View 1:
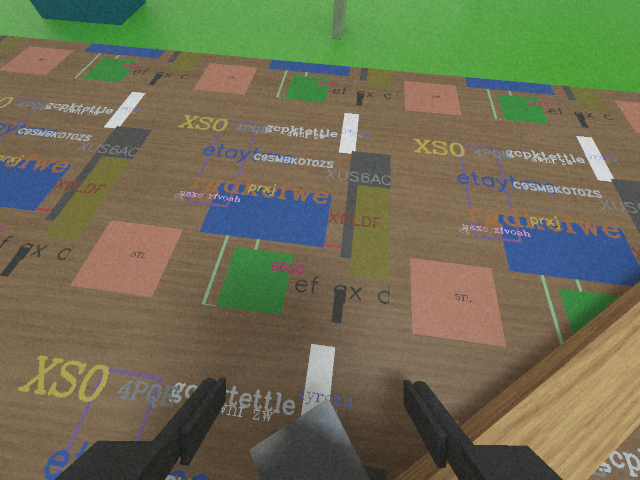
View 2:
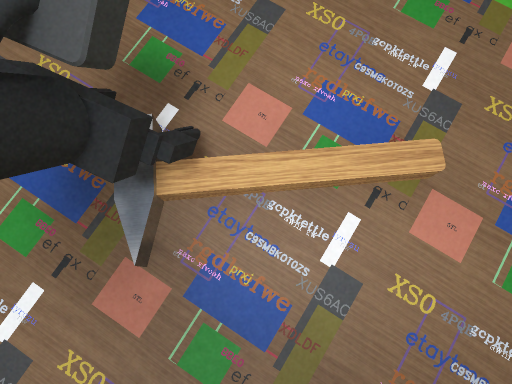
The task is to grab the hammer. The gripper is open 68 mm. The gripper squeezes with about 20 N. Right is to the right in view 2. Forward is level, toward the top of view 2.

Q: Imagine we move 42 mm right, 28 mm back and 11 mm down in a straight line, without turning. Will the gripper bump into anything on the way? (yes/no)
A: yes
